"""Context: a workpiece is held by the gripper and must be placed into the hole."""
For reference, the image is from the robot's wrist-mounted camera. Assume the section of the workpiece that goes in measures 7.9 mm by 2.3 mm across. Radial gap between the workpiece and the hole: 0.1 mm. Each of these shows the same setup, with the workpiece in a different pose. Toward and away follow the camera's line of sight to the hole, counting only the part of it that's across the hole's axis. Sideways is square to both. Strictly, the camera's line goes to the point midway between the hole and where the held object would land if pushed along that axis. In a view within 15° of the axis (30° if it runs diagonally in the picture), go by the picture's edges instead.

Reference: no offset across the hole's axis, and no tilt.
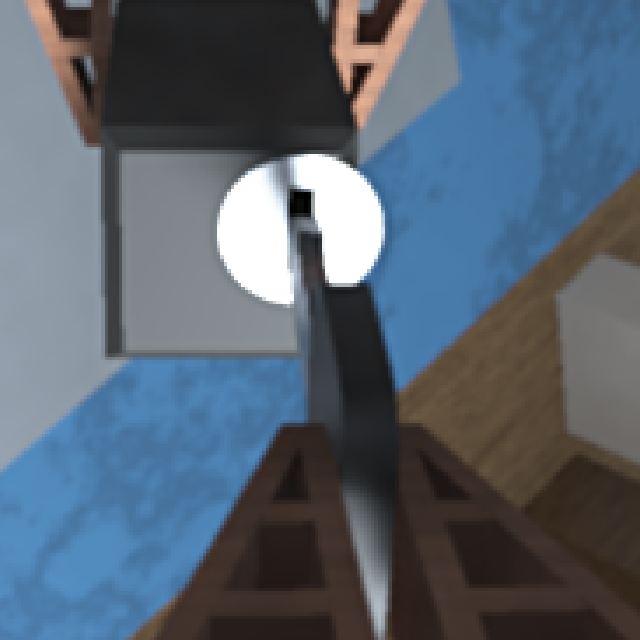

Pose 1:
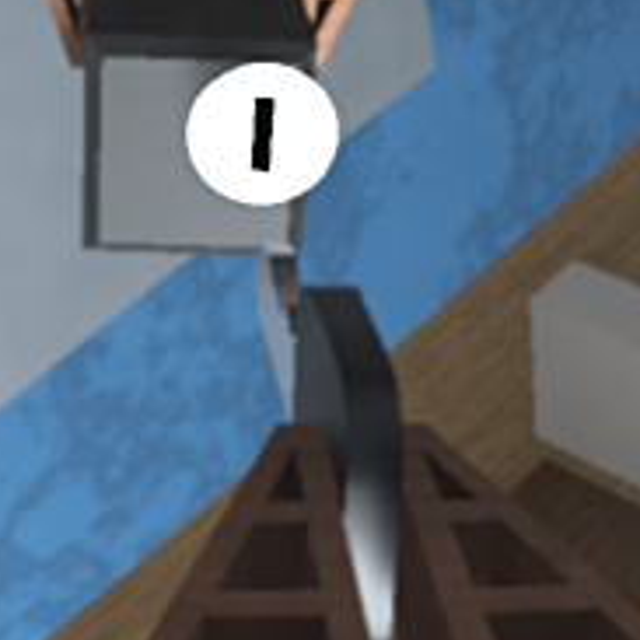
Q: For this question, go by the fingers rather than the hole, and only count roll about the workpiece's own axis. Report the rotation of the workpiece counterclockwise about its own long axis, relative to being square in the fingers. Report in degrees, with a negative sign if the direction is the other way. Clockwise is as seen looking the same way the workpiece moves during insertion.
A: 0
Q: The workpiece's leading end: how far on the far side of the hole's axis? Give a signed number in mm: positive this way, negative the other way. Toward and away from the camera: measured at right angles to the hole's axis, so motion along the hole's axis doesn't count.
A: 5.0
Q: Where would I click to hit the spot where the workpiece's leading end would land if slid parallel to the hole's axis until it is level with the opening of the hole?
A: (258, 183)
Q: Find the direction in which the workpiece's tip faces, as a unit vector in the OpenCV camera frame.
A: [-0.09, -0.47, 0.88]

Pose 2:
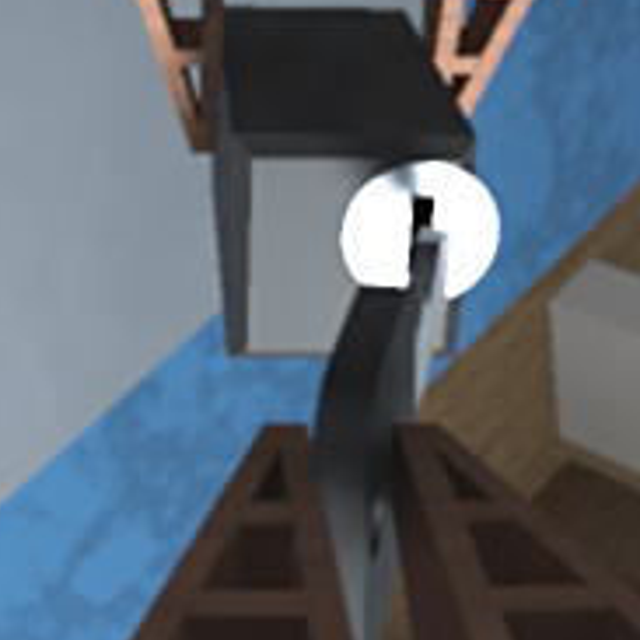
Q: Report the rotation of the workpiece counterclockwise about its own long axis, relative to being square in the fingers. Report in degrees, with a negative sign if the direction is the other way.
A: 4
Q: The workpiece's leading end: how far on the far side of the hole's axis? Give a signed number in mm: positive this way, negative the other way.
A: -1.6
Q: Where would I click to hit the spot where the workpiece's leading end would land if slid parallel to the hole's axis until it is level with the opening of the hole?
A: (427, 215)
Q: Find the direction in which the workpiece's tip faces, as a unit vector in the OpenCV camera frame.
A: [0.26, -0.50, 0.83]

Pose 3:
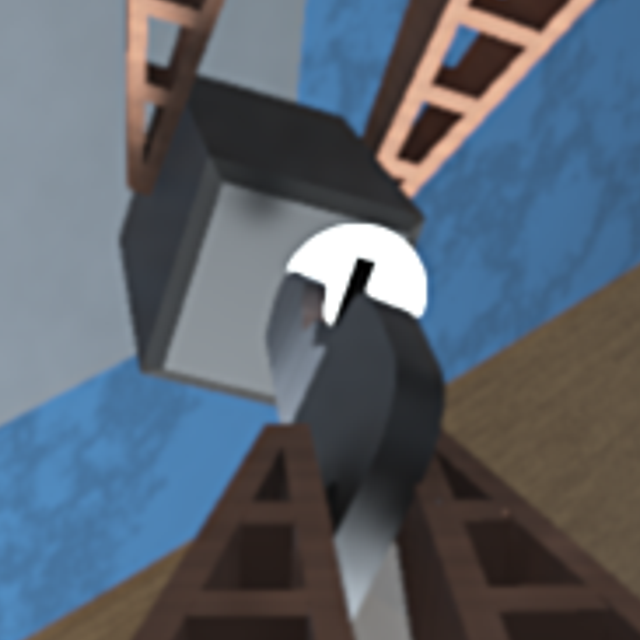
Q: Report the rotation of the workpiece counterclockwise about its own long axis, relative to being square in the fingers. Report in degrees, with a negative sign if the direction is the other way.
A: -21
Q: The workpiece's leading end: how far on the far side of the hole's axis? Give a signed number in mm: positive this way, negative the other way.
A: -7.6
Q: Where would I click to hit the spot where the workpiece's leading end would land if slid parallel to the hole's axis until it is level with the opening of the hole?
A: (274, 252)
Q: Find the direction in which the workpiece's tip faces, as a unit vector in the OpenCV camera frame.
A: [-0.03, -0.40, 0.92]

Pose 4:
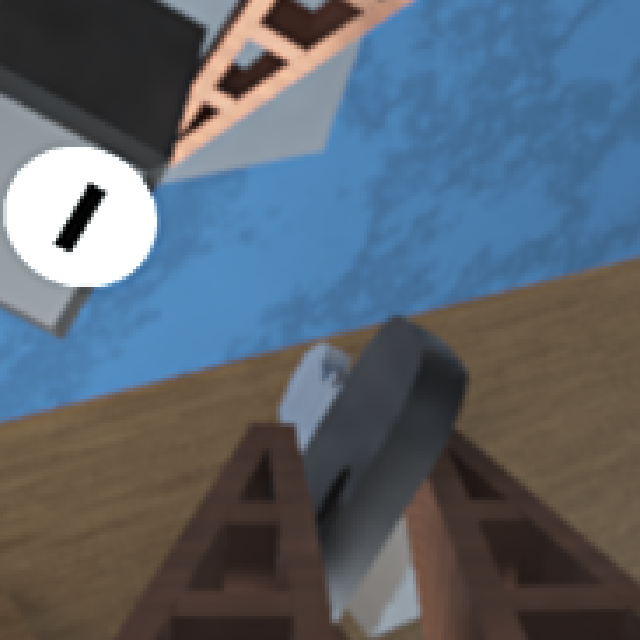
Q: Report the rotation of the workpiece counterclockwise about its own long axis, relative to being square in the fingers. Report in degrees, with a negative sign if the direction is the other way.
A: -29
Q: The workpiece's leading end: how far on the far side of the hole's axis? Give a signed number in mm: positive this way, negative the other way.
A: 4.7
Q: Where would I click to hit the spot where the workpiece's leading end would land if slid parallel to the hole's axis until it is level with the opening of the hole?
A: (313, 308)
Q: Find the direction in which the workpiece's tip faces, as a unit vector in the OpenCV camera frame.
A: [0.01, -0.22, 0.98]

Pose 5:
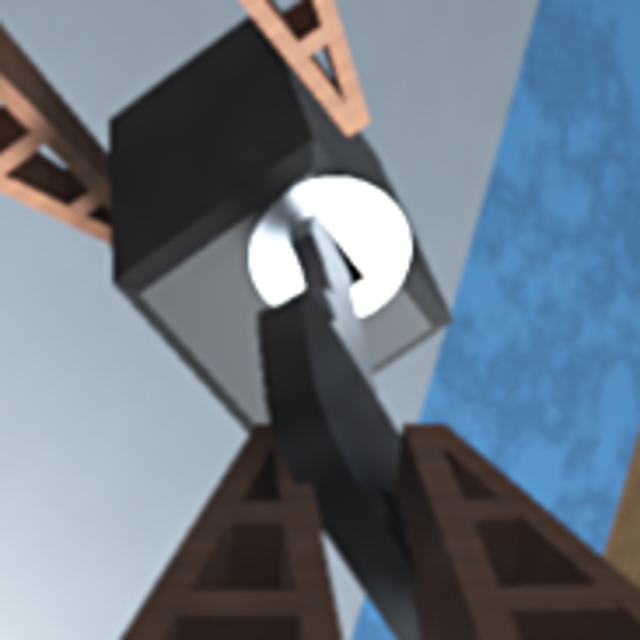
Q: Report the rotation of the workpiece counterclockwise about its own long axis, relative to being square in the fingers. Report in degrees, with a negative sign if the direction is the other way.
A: 31
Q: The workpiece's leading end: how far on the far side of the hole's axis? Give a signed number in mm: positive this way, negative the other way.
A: -2.6
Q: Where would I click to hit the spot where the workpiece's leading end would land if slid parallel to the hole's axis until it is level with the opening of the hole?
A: (313, 230)
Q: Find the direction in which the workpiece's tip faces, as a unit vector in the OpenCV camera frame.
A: [-0.02, -0.53, 0.85]

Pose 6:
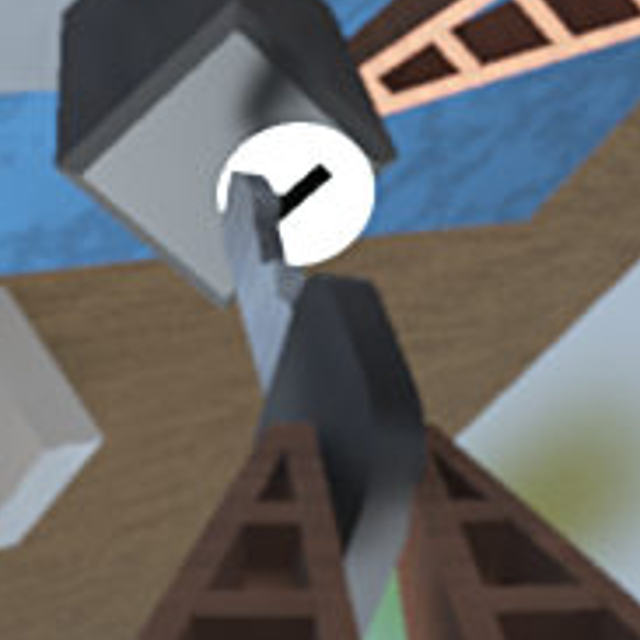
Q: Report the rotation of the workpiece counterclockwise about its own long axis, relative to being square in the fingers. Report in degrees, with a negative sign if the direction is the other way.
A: -12
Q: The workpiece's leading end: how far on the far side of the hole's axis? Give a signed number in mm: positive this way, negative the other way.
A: -6.6
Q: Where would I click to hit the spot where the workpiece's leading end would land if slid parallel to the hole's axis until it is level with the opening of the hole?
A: (231, 144)
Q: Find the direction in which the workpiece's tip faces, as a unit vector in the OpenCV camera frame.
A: [-0.14, -0.62, 0.77]

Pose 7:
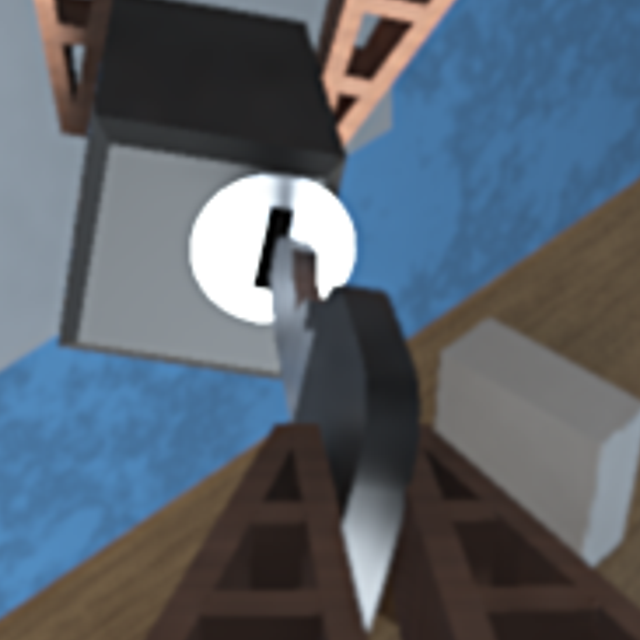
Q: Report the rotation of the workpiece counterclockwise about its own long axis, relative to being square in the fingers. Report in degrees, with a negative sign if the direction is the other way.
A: -10
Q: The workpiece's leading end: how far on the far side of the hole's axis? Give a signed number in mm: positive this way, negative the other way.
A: 0.4
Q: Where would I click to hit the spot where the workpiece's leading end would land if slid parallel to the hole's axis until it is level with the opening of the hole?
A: (287, 251)
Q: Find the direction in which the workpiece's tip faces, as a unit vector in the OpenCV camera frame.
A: [-0.04, -0.48, 0.88]
